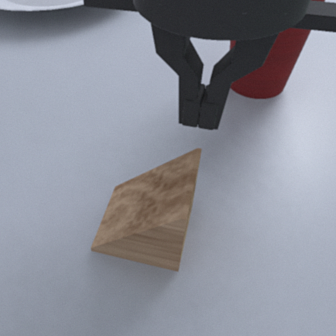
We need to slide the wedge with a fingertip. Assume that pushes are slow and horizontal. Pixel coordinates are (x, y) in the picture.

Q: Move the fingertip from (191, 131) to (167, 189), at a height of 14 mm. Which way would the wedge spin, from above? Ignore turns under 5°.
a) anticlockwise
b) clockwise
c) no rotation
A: c
